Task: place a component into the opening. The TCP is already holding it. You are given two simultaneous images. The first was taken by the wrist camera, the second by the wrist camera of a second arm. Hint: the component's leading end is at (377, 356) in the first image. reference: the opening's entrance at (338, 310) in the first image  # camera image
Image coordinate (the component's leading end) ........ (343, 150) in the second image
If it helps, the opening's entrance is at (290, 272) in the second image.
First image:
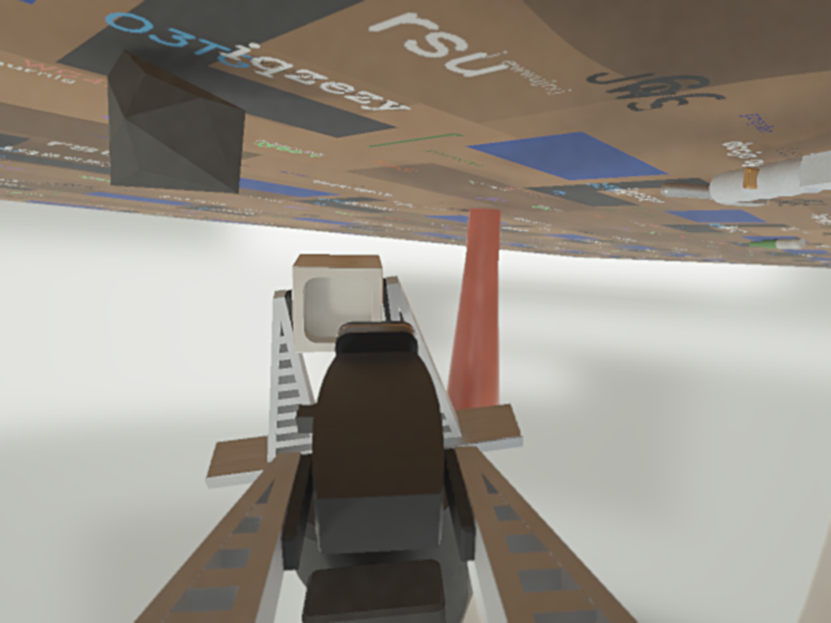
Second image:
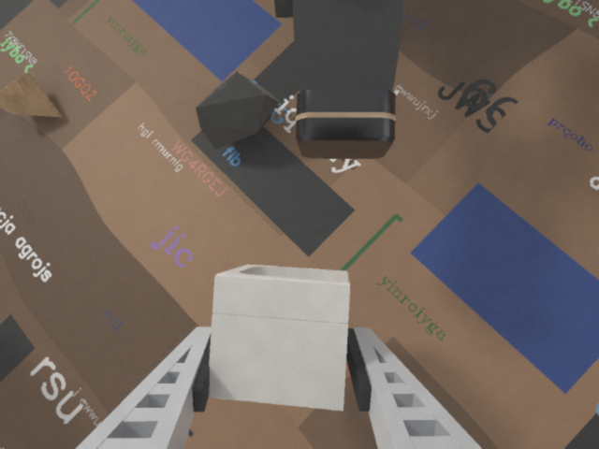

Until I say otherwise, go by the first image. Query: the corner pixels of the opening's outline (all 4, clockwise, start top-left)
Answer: (302, 277), (372, 277), (372, 343), (304, 343)
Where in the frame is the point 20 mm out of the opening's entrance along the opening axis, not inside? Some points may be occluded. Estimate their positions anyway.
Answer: (335, 331)
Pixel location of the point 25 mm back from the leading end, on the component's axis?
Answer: (377, 399)
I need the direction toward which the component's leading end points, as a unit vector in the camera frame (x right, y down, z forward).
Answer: [-0.08, -0.27, 0.96]
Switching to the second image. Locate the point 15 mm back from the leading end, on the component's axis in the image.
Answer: (345, 80)
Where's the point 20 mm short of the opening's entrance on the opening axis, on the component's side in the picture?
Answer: (295, 183)
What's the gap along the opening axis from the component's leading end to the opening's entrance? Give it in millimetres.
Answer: 27.0 mm
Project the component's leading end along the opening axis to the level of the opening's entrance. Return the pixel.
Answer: (336, 277)
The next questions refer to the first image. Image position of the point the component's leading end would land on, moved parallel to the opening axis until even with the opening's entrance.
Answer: (373, 325)
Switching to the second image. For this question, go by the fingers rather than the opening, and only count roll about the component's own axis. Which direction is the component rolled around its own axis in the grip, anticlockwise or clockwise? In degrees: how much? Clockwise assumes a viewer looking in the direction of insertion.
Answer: 0.0°
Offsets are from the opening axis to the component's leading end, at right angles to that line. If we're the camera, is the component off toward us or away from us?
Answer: toward us
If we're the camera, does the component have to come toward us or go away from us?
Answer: away from us
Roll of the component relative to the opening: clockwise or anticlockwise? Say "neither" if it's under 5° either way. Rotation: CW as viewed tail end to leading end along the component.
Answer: neither
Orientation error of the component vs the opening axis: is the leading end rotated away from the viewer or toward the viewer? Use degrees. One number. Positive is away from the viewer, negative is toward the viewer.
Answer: 0.3
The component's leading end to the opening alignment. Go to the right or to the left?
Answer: Left
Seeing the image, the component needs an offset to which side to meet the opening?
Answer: The left
